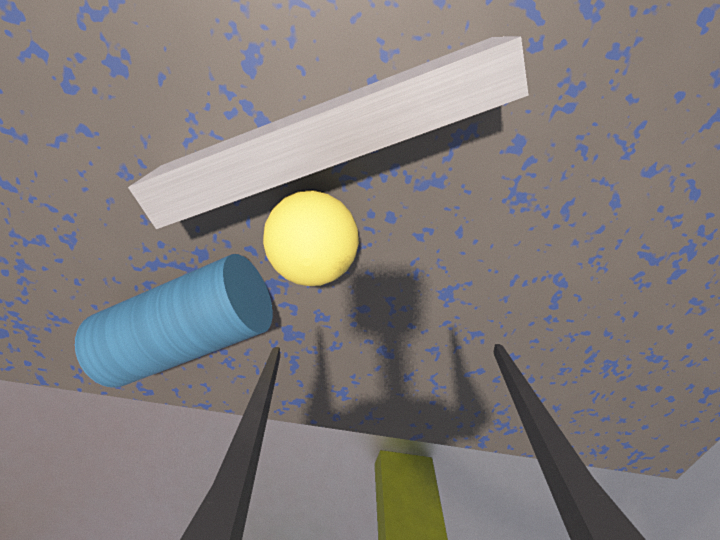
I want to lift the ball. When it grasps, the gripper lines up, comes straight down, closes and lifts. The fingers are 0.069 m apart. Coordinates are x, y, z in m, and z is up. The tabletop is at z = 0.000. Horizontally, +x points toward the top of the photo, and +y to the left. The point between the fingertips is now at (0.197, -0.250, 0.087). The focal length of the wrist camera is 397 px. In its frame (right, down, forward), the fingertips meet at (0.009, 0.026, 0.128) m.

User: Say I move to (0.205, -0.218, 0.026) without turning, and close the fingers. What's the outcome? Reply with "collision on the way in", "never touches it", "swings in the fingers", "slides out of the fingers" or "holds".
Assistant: holds

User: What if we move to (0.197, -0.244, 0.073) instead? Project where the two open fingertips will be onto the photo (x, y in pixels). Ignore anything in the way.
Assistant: (268, 325) and (464, 322)

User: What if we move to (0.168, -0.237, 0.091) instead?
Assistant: (249, 424) and (446, 421)

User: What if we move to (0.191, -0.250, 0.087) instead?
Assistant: (282, 365) and (490, 362)

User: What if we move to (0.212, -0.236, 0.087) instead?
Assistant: (228, 313) and (456, 310)

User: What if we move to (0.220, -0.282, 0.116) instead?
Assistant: (389, 361) and (685, 357)

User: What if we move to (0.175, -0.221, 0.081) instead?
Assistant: (208, 387) and (398, 384)
